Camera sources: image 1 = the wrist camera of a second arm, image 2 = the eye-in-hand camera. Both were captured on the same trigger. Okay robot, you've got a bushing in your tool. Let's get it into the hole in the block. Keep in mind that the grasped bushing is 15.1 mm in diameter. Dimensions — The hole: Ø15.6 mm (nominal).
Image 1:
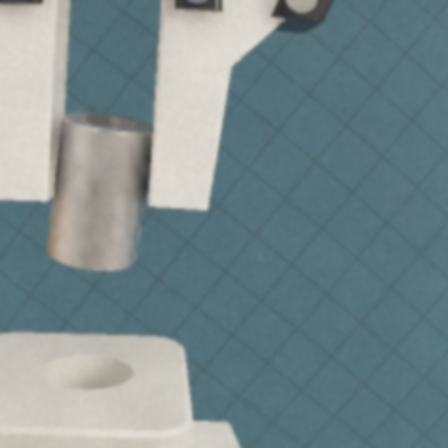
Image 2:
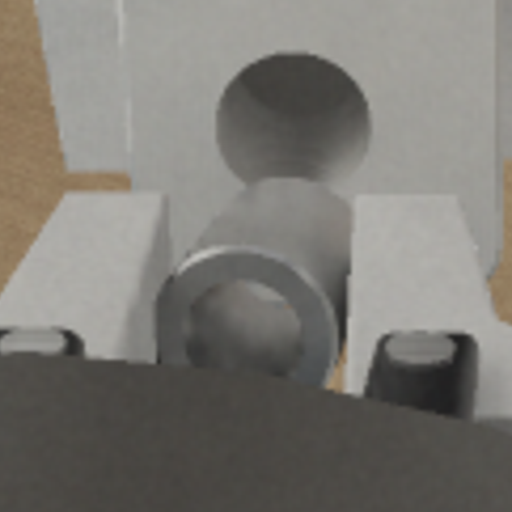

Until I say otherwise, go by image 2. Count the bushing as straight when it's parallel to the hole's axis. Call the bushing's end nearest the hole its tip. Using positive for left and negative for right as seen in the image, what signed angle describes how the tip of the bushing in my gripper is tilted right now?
-8°
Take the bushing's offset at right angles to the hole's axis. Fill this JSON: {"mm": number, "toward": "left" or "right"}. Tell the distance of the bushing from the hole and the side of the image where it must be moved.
{"mm": 1, "toward": "left"}
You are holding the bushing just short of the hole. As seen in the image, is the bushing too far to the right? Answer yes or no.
Yes
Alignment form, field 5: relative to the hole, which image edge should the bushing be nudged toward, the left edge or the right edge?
Left edge
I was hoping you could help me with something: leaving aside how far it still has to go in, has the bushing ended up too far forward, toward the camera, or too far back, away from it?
back
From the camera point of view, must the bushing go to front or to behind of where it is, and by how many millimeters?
To front, 6 mm
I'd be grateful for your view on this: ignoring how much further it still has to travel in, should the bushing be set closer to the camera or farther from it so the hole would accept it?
closer
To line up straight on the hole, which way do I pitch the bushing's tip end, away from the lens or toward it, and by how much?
Toward the lens, 6°
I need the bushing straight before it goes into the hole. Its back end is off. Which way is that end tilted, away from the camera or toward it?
Toward the camera.
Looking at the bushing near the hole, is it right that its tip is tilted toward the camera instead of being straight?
No
